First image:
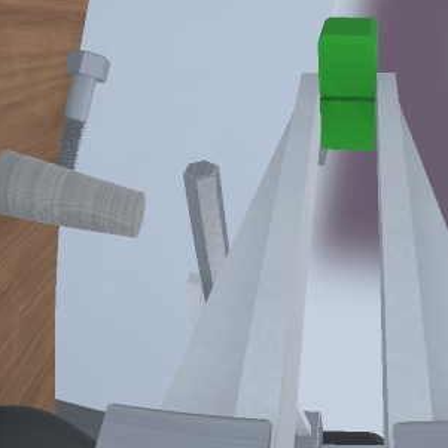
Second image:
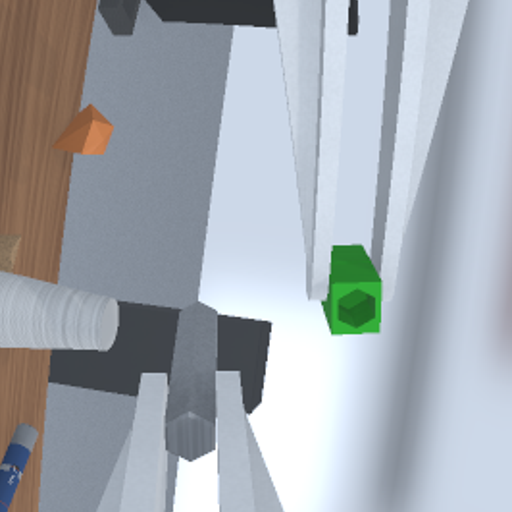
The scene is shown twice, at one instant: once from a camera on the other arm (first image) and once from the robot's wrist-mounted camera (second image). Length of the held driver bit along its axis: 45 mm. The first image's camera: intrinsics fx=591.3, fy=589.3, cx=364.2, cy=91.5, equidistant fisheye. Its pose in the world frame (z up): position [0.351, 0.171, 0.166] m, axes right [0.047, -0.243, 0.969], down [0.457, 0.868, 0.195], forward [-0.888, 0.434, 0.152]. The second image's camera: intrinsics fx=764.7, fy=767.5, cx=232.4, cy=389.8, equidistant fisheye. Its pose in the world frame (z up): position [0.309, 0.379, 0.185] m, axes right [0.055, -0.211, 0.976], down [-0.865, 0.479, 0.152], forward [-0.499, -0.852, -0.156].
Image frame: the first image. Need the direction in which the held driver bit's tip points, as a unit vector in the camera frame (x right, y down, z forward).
[0.02, -0.91, -0.41]

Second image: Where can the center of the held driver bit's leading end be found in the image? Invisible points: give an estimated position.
(198, 320)

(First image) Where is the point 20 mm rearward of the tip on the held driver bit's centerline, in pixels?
(211, 240)

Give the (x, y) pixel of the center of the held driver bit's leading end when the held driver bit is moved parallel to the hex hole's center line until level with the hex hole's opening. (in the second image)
(199, 302)

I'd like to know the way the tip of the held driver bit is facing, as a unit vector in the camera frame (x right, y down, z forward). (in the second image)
[-0.01, -0.45, 0.89]

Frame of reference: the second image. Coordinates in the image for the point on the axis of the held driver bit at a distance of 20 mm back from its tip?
(195, 363)

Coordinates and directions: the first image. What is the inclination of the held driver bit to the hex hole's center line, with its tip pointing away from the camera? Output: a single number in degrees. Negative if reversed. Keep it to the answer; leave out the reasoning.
+3

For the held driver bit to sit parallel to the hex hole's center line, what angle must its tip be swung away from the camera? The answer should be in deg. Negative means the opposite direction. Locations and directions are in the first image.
-3

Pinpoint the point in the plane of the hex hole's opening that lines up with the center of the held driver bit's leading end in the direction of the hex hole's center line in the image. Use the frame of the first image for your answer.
(195, 136)

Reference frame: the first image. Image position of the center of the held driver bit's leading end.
(200, 168)

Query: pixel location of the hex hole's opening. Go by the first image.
(349, 134)

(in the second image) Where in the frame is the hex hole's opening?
(356, 308)

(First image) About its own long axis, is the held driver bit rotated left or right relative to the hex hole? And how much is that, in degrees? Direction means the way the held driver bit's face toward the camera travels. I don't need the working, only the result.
2 degrees right

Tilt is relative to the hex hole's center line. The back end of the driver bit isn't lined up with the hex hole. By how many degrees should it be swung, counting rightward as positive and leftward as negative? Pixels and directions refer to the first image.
+2°

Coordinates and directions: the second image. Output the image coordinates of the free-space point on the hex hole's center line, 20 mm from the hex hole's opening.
(375, 353)

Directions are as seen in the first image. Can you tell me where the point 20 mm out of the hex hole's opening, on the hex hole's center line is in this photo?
(350, 210)

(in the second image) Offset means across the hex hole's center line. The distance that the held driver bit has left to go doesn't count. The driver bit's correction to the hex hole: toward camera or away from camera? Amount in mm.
Away from camera, 8.3 mm.

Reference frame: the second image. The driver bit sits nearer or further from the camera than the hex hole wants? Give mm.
Nearer, 8.3 mm.
